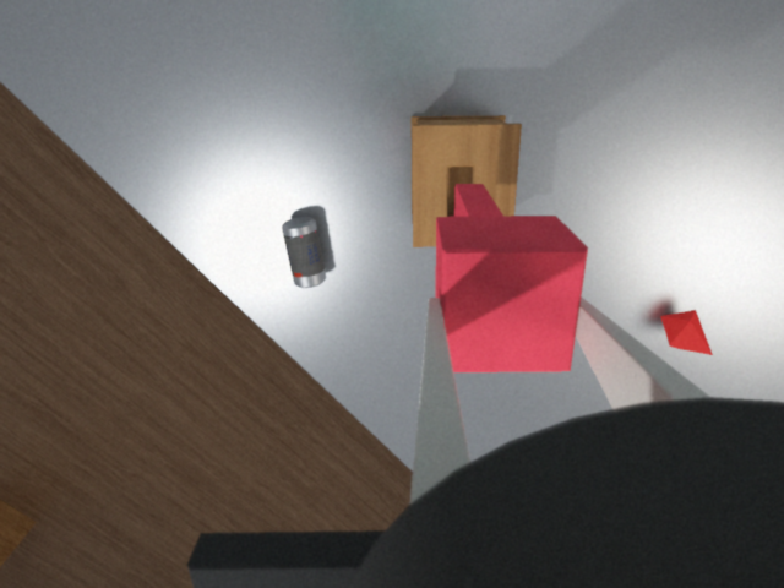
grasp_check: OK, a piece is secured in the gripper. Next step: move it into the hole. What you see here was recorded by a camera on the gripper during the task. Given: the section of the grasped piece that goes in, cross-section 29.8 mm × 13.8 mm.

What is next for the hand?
It's lined up and straight, so push it straight in.
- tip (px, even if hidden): (467, 212)
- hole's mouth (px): (459, 193)
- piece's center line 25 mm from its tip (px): (473, 225)
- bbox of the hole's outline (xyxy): [446, 166, 473, 218]
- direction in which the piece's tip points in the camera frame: [0.00, -0.41, 0.91]

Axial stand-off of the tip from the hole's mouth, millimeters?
Unclear when looking along the axis: roughly 29 to 61 mm. A side view would settle it.
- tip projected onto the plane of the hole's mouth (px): (459, 193)
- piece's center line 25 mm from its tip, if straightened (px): (473, 225)
